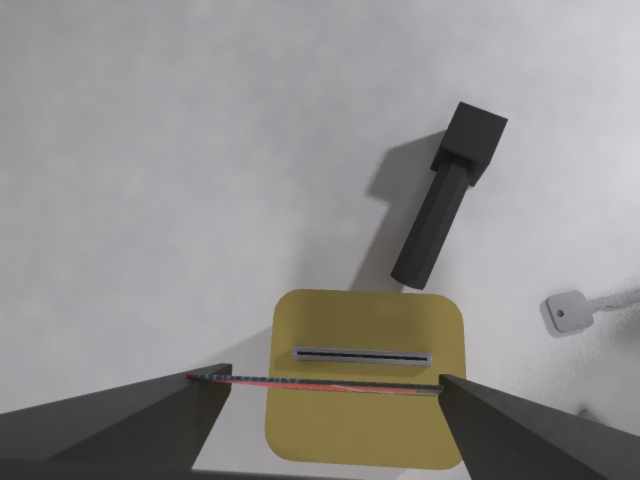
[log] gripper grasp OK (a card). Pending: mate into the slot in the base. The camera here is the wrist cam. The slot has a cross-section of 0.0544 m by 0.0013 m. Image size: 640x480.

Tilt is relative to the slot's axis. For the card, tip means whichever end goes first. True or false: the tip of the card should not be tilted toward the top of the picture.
False
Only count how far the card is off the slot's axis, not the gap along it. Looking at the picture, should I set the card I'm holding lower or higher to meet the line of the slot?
higher
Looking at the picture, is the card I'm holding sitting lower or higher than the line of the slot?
lower
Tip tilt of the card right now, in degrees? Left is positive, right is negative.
-11°
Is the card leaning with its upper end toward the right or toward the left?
Its upper end is leaning toward the left.
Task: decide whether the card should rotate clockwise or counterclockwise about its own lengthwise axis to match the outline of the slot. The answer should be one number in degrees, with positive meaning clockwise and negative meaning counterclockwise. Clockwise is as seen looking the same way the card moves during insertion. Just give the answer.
0
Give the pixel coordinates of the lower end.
(362, 391)
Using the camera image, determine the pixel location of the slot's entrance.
(361, 356)
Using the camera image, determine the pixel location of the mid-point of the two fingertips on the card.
(334, 382)
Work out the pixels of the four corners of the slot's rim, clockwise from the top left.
(299, 351), (424, 357), (424, 360), (299, 354)
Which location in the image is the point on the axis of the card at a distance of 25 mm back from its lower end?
(351, 389)
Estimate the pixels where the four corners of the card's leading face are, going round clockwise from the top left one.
(297, 387), (431, 393), (431, 396), (296, 389)
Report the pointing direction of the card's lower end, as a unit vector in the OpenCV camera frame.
[0.22, 0.33, 0.92]
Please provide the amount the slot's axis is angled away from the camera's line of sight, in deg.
5
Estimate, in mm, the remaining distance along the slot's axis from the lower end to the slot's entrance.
Hard to tell from nearly end-on: roughly 0 to 21 mm. A side view would settle it.
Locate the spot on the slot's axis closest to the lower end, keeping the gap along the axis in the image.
(363, 353)
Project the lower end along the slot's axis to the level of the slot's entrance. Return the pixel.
(360, 391)
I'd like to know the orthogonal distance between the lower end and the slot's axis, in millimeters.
14.1
